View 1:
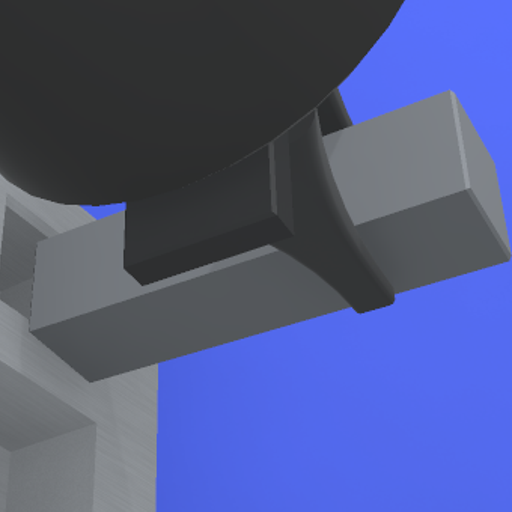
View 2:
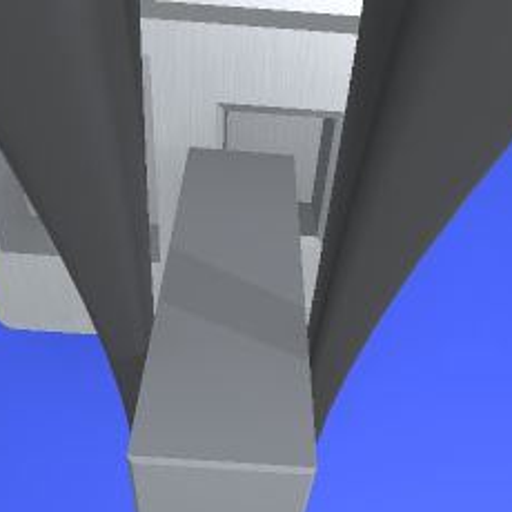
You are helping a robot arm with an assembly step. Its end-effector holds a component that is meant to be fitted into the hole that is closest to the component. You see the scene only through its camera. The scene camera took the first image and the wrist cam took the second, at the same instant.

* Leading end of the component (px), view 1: [61, 313]
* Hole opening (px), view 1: [43, 274]
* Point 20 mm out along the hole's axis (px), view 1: [118, 241]
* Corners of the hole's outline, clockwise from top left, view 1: [11, 202], [81, 256], [75, 346], [1, 294]
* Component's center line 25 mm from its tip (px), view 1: [165, 279]
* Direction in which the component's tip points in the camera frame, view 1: [-0.82, 0.27, 0.51]
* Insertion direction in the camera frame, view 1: [-0.75, 0.31, 0.58]
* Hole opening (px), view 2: [274, 180]
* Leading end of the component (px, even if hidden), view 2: [238, 205]
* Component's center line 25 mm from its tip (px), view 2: [234, 264]
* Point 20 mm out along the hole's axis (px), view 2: [275, 214]
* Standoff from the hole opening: 0.13 cm
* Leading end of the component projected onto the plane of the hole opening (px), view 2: [238, 203]
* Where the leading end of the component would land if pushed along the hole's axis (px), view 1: [56, 315]
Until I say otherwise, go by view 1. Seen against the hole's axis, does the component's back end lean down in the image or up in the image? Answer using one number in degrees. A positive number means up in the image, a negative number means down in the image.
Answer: -3.6
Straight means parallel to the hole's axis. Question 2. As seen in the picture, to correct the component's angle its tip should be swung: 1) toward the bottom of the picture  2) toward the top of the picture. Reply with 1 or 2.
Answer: 1
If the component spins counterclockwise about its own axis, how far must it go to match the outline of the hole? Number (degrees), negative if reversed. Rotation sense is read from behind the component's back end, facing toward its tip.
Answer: 0.5
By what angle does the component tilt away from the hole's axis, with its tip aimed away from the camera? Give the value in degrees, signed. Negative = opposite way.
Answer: -4.4
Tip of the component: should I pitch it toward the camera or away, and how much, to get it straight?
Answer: Away, 4.4°
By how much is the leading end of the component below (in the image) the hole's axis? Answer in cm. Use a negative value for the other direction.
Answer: 0.91
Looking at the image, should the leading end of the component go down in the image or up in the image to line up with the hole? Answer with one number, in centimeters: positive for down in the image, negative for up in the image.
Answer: -0.91
